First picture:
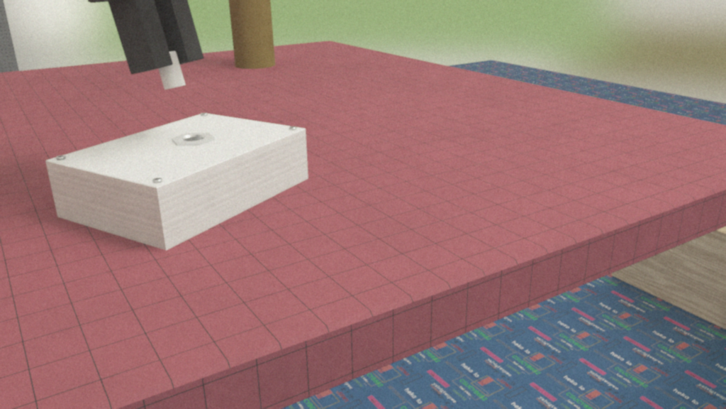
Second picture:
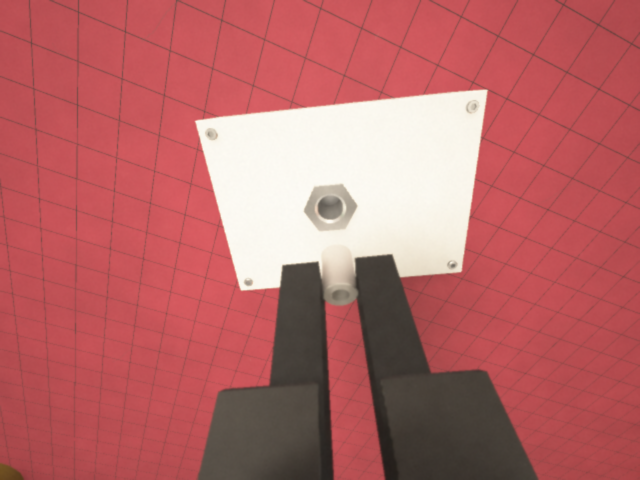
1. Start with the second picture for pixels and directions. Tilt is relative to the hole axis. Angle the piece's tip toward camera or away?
away
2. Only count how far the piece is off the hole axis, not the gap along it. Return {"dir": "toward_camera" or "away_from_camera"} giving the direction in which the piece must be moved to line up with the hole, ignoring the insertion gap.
{"dir": "toward_camera"}
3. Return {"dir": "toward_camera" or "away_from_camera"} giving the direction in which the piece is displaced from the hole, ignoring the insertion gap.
{"dir": "away_from_camera"}
